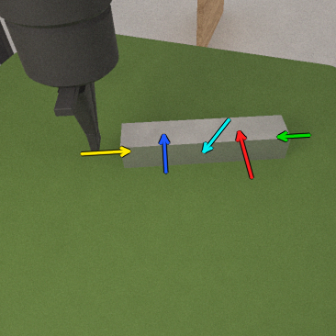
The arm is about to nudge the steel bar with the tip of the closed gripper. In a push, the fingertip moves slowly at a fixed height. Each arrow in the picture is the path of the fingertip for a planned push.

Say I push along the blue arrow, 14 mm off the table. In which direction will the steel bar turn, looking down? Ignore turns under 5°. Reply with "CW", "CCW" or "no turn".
CW

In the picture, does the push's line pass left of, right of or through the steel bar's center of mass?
Left of it

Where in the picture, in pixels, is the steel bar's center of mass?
(204, 141)

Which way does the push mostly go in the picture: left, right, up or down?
up

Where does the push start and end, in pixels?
From (165, 172) to (163, 135)
